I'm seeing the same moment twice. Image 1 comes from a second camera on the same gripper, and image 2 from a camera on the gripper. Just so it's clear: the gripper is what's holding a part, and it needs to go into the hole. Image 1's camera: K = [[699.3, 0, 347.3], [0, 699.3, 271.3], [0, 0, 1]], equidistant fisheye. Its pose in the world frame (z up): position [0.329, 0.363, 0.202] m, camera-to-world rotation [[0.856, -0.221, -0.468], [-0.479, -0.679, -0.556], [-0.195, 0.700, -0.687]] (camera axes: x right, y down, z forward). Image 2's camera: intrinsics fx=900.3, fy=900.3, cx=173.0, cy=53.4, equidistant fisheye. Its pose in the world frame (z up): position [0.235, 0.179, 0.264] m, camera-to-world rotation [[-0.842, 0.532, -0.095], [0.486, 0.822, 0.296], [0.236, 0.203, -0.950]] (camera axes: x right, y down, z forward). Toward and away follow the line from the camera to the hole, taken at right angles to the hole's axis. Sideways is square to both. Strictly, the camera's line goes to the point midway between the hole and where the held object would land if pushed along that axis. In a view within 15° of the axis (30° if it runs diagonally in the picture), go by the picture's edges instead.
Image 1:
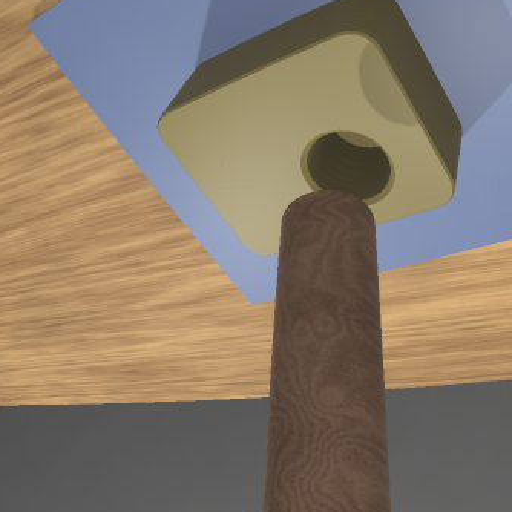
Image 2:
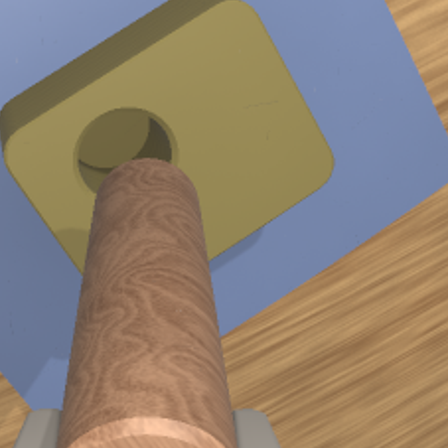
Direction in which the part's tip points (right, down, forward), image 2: [-0.03, -0.19, 0.98]
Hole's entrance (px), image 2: [126, 159]
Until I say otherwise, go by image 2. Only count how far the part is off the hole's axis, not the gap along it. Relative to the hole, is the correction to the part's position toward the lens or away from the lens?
Toward the lens
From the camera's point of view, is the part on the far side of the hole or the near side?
The far side
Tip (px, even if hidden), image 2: [146, 205]
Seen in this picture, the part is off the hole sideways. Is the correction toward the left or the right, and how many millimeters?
Toward the right, 1.4 mm
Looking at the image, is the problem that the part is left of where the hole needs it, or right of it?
It's left of it.
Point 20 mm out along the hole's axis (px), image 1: [333, 212]
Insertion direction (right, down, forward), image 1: [0.19, -0.70, 0.69]
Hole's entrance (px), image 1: [347, 170]
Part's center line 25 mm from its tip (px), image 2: [146, 245]
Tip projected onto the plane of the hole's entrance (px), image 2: [126, 169]
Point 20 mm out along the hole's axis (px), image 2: [141, 184]
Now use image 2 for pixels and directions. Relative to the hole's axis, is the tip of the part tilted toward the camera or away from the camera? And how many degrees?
7° away
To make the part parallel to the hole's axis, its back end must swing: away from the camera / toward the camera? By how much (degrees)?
7° away
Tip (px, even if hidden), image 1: [328, 221]
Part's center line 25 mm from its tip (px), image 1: [327, 291]
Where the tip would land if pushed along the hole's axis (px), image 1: [347, 162]
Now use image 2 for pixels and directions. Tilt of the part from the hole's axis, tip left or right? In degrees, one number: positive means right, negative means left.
10
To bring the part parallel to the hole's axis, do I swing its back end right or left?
Right
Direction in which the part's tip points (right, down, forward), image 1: [-0.01, -0.73, 0.68]
